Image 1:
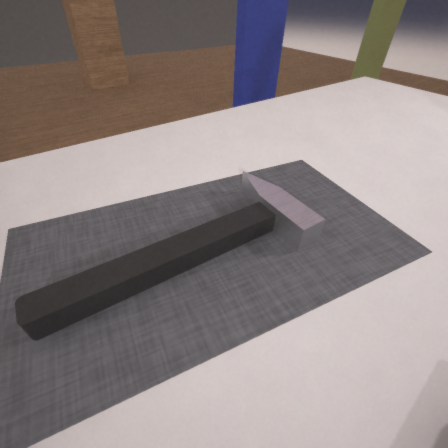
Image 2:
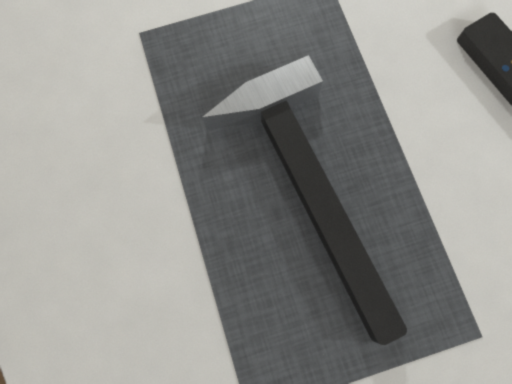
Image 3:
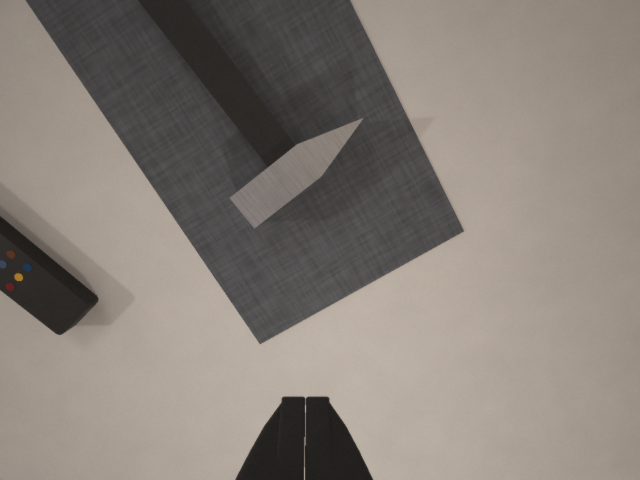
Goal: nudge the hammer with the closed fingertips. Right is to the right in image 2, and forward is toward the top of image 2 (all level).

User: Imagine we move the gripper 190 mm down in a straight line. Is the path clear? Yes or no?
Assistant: Yes
